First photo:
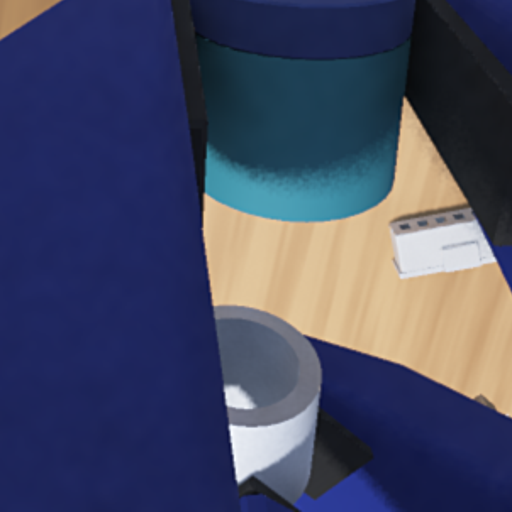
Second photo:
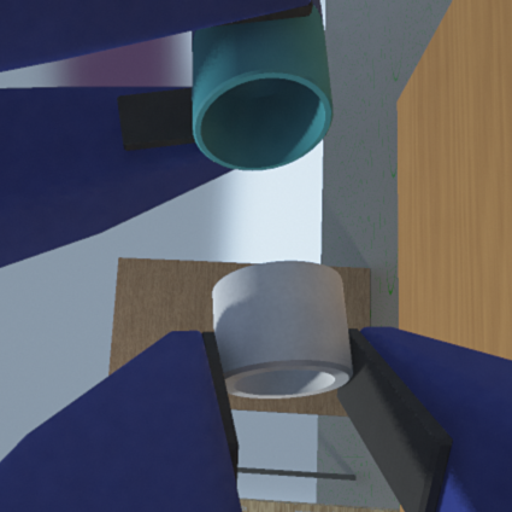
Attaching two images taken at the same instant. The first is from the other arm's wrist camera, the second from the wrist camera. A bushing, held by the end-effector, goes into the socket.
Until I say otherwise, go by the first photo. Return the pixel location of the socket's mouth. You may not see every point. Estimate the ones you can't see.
(285, 165)
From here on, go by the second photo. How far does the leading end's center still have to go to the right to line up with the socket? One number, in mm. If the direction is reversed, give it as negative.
-0.7
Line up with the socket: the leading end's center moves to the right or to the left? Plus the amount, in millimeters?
0.7 mm left
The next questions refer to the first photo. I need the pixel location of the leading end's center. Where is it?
(239, 360)
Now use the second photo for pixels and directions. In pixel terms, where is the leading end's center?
(276, 290)
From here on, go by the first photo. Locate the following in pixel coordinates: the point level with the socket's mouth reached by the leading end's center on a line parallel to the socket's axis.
(249, 159)
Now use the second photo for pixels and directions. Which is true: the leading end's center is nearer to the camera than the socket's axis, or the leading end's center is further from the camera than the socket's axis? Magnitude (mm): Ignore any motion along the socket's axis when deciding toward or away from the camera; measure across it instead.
4.3 mm further
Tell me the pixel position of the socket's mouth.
(261, 127)
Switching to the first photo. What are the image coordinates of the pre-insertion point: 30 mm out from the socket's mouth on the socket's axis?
(272, 368)
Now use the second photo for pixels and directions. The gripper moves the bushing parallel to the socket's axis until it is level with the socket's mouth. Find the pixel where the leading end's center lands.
(266, 143)
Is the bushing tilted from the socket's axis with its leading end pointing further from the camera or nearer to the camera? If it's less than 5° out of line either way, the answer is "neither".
neither
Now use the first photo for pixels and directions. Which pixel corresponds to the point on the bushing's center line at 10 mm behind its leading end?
(234, 418)
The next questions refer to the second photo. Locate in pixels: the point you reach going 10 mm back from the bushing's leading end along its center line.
(280, 346)
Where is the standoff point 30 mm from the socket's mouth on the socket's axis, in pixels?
(271, 279)
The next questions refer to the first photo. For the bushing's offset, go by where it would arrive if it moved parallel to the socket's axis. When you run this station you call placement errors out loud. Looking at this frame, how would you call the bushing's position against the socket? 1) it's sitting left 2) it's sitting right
1
